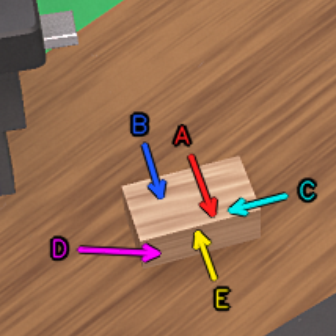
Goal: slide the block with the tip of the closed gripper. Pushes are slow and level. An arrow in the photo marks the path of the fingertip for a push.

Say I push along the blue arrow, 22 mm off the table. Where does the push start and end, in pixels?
From [144, 145] to [160, 195]

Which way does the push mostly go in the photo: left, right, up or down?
down

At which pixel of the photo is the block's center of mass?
[191, 212]

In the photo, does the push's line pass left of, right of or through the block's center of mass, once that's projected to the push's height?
Left of it

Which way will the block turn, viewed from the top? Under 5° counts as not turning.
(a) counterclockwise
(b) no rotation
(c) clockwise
a
